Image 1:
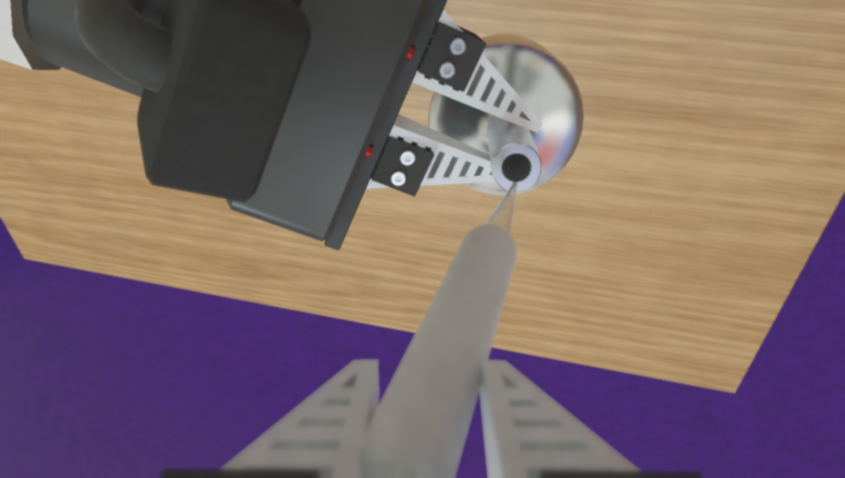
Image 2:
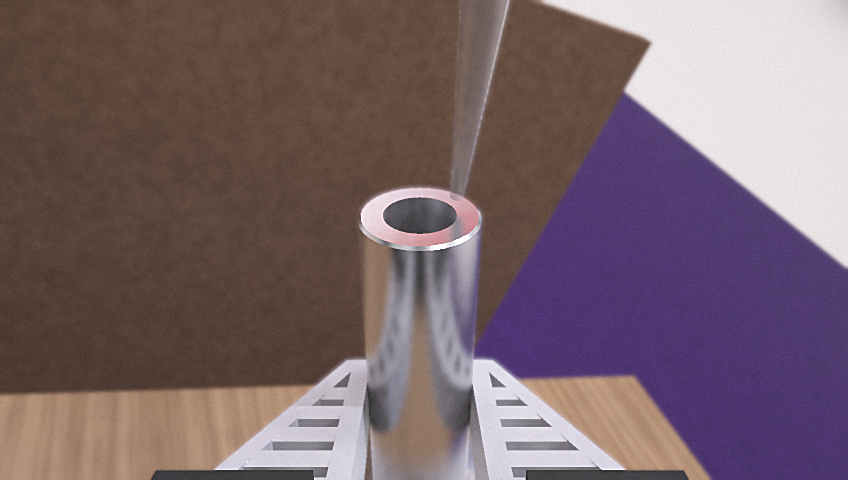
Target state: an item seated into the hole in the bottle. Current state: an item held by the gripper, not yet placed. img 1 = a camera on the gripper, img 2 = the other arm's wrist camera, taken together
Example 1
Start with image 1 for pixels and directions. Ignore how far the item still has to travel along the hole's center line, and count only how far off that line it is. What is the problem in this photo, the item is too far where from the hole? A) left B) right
A
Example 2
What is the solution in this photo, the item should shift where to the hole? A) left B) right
B
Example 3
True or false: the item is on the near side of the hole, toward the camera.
False
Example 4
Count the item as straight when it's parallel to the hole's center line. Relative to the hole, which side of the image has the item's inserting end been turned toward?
Right
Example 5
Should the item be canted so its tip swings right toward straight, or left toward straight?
Left
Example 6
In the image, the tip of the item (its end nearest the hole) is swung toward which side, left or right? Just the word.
right
